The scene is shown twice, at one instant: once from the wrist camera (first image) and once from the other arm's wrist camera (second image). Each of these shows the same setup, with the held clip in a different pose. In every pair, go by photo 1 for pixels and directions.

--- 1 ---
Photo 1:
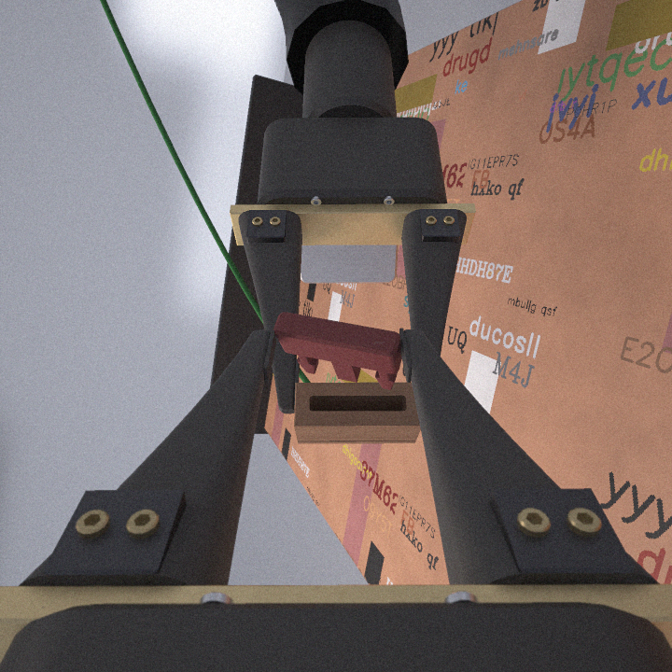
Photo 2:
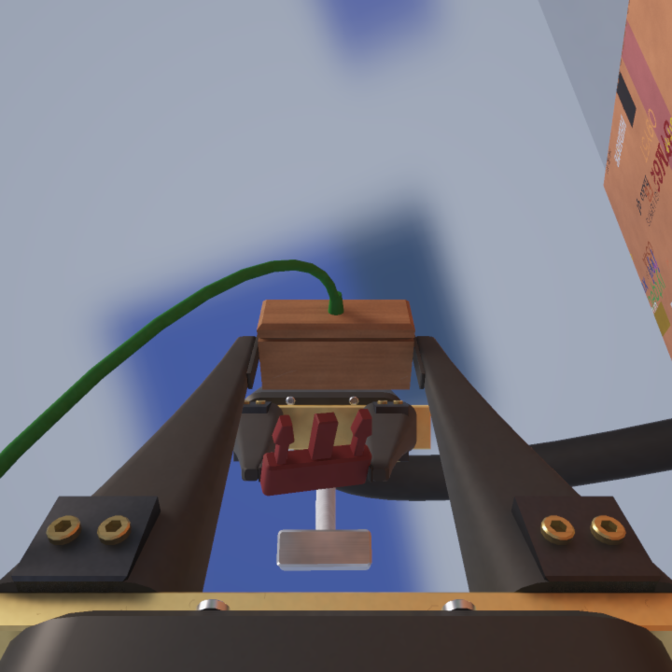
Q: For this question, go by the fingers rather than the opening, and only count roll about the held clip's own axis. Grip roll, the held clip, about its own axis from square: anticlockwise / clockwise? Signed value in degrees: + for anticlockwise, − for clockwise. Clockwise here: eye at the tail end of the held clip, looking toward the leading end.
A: -16.4

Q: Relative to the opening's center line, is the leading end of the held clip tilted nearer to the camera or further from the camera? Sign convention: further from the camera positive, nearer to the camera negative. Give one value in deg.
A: +0.8

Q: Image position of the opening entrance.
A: [357, 403]

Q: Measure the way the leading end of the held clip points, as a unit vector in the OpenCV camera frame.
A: [0.16, 0.45, 0.88]

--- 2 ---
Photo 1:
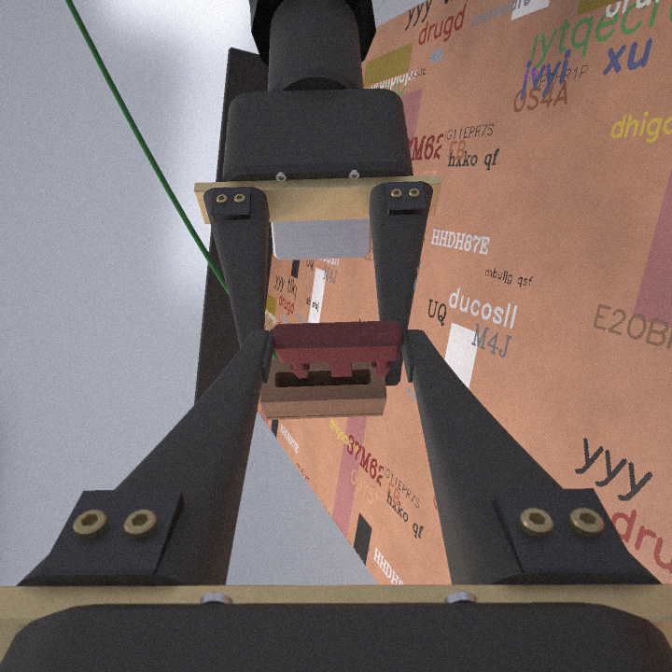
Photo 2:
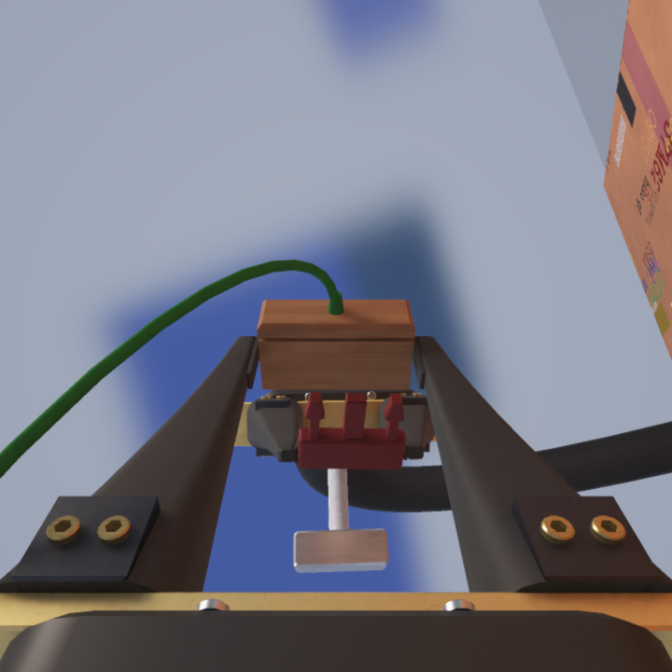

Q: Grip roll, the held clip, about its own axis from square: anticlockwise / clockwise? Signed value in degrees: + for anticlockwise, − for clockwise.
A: 0.0

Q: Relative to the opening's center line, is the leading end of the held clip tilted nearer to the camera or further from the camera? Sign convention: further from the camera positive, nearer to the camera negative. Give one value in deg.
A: +1.6

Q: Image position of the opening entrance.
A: [322, 378]

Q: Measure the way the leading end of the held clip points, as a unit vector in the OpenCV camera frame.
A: [0.06, 0.40, 0.92]

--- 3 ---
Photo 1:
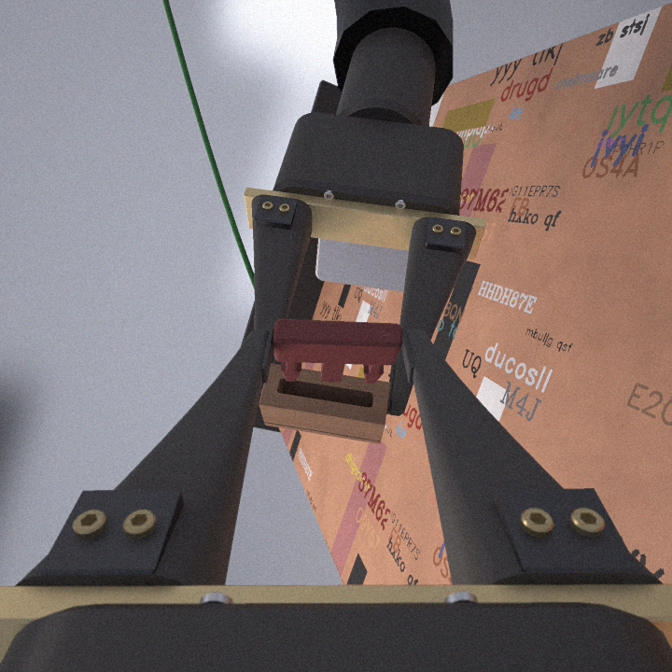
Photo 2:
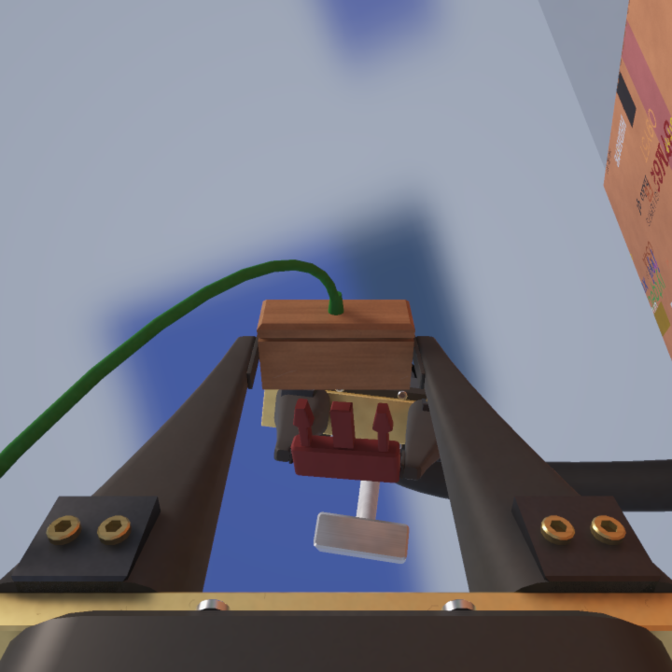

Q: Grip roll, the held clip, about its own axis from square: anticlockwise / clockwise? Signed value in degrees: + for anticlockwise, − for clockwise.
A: 0.0

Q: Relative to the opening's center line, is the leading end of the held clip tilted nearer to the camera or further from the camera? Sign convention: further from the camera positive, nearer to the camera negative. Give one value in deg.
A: +0.8

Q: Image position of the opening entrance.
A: [325, 392]

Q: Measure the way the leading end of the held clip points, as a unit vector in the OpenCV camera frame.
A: [-0.08, 0.47, 0.88]

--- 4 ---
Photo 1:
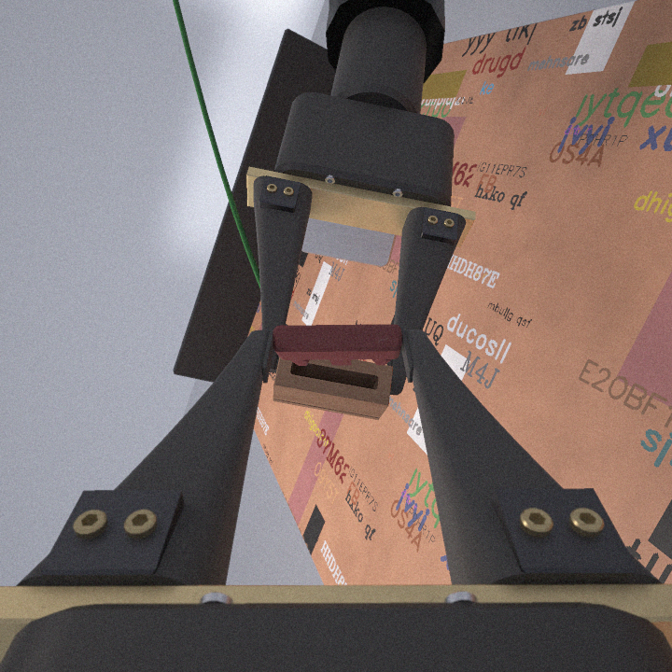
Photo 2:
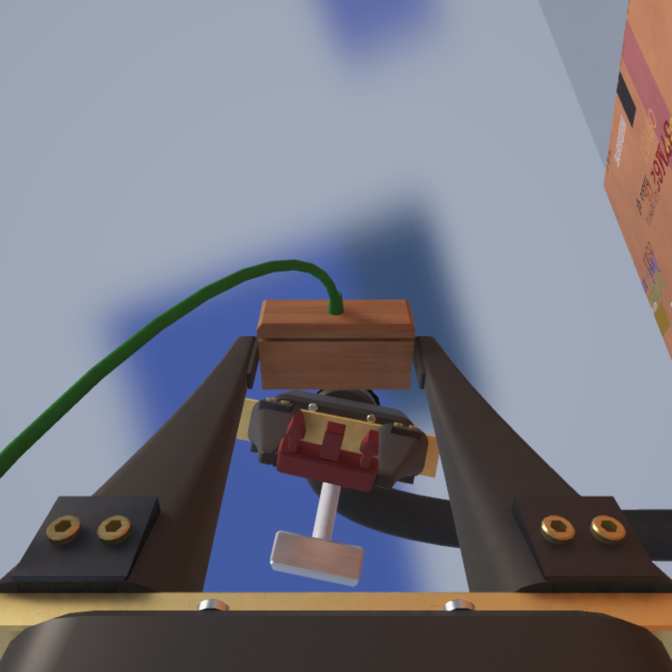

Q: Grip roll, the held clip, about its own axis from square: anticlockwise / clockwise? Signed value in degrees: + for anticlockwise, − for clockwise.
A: -0.4

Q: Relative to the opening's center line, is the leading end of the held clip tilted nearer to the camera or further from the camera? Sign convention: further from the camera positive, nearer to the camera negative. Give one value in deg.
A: +13.0

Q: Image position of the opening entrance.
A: [334, 375]

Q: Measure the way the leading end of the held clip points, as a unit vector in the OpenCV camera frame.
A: [0.06, 0.23, 0.97]
